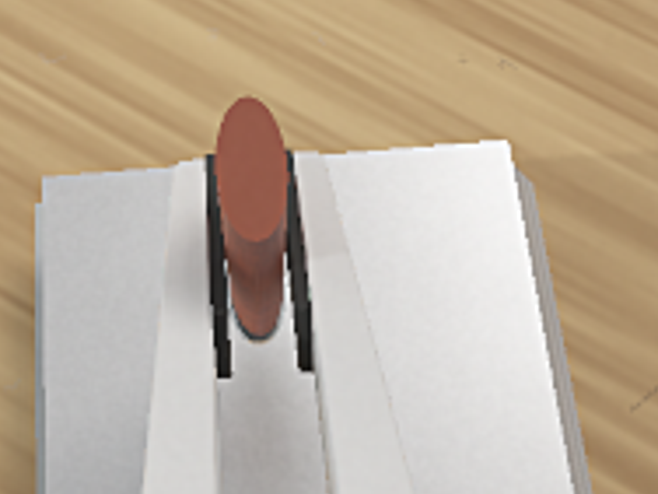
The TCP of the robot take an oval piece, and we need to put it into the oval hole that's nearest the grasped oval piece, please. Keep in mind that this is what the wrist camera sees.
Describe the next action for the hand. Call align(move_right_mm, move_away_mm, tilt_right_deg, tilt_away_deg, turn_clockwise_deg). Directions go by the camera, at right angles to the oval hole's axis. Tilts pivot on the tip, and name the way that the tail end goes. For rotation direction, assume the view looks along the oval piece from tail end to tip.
align(-0.2, 5.0, 0, 8, -1)
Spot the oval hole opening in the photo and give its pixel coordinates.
[255, 290]
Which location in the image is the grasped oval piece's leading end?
[256, 278]
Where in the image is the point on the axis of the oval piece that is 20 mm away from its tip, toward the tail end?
[254, 224]
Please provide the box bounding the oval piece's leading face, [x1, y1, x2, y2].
[228, 223, 283, 334]
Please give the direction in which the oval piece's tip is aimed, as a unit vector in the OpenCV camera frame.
[0.05, 0.38, 0.93]
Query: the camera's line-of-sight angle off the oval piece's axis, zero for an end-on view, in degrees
12.2
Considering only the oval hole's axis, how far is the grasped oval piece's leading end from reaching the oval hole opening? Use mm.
16.9 mm
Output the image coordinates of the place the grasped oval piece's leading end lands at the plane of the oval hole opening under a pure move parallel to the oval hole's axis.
[259, 337]
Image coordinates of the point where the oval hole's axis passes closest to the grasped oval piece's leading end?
[251, 227]
